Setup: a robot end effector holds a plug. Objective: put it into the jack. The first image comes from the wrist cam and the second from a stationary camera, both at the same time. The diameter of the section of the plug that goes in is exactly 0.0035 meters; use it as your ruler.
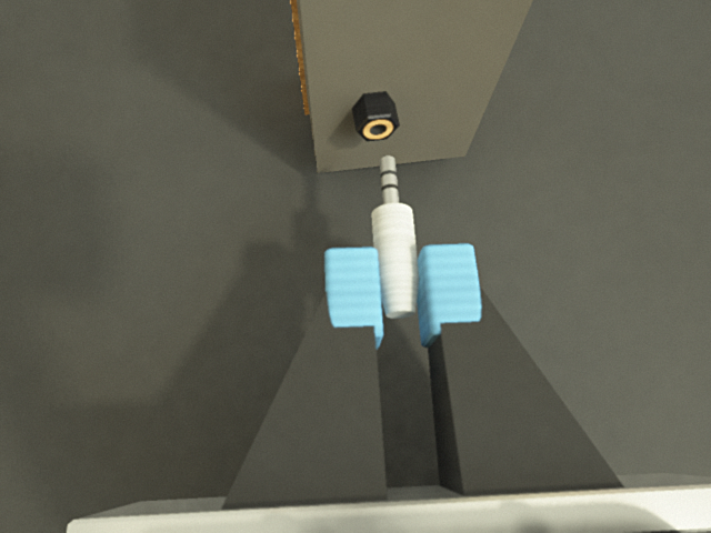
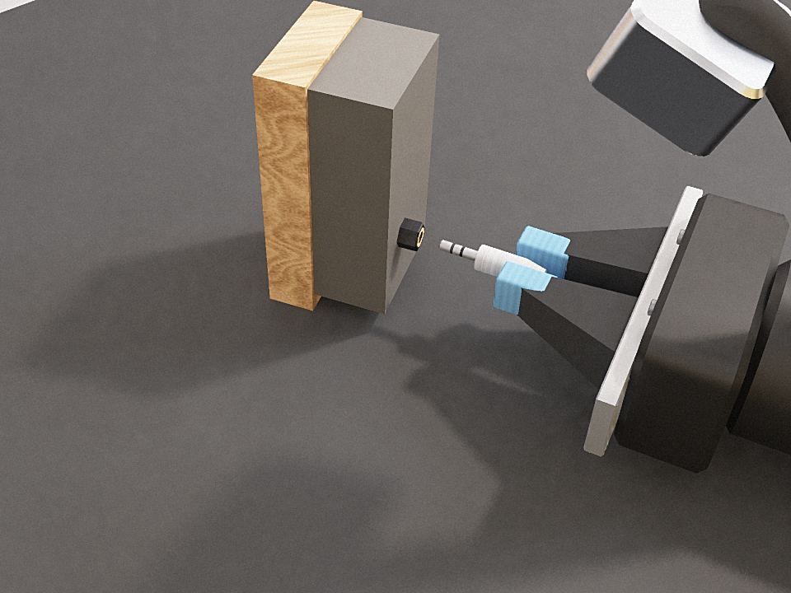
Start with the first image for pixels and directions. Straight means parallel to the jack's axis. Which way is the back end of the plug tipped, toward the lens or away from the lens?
Toward the lens

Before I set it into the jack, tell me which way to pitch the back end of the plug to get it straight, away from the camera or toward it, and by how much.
Away from the camera by 2°

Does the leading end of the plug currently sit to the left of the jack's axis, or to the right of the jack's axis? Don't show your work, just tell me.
Right

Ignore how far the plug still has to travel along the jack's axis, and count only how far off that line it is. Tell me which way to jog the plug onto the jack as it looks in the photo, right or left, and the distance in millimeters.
Left, 0.7 millimeters

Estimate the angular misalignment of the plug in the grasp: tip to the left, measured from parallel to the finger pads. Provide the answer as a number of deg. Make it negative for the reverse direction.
0

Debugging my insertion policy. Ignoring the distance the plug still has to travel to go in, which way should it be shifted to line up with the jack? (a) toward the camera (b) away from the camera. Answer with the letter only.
a

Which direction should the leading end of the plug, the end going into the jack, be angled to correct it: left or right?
left

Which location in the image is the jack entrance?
[378, 129]

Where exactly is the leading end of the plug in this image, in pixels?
[387, 158]

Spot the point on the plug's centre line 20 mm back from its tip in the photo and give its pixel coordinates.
[394, 238]

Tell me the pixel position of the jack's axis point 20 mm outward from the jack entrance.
[393, 207]

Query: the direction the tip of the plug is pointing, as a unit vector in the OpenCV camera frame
[-0.05, -0.93, 0.37]

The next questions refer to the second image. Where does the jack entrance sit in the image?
[420, 237]

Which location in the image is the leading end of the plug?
[440, 244]

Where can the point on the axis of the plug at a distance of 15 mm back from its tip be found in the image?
[481, 258]

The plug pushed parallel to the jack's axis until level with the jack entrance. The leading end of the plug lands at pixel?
[421, 239]

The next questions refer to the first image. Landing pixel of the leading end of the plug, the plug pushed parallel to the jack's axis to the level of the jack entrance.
[382, 134]
